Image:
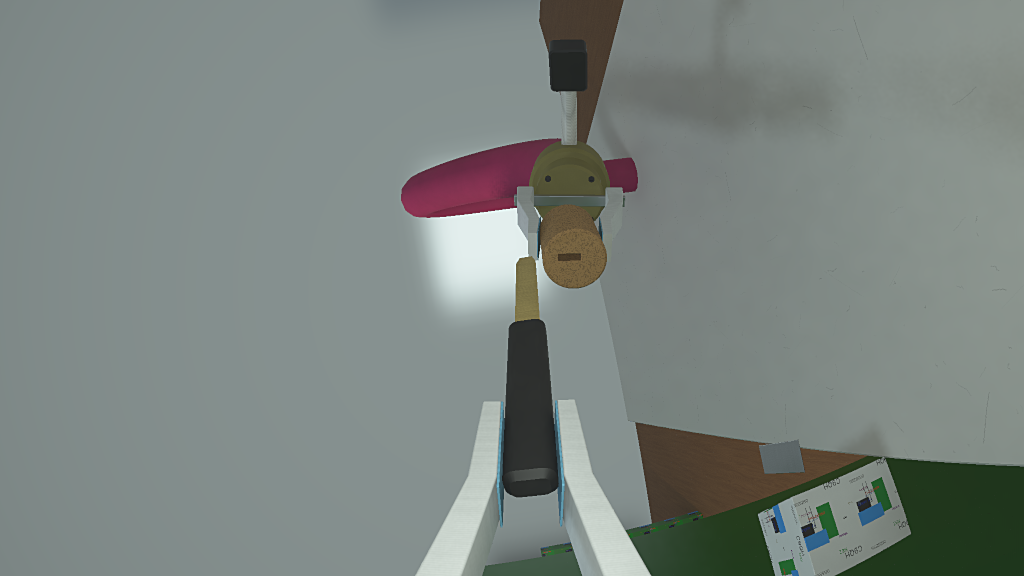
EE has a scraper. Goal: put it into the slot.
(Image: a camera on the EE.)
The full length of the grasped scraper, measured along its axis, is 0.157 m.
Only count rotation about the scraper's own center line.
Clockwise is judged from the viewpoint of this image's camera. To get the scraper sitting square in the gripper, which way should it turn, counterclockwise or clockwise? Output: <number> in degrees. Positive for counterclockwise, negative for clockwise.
-8
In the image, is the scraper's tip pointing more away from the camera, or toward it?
Away
